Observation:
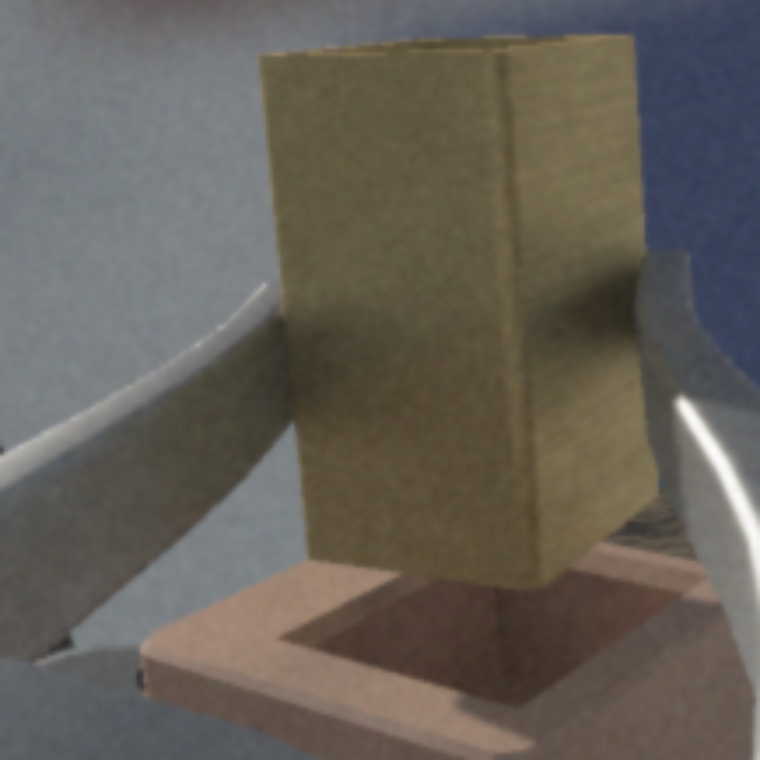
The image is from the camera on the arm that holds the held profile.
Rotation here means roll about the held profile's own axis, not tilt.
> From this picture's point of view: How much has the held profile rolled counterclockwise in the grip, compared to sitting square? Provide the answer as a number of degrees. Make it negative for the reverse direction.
-24

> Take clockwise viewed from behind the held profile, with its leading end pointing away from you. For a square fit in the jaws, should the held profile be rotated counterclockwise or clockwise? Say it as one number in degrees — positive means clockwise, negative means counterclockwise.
-24
